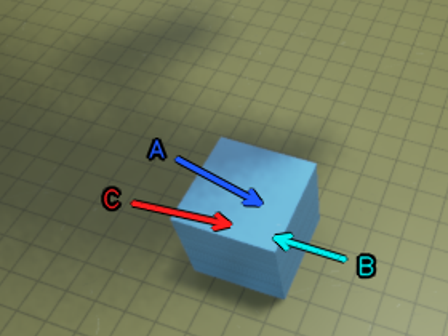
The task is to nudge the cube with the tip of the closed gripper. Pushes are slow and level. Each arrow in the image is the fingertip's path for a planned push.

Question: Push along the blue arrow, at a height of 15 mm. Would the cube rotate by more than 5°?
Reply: Yes.

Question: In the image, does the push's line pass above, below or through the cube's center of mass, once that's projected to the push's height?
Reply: Above it

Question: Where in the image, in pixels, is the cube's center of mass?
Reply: [253, 219]
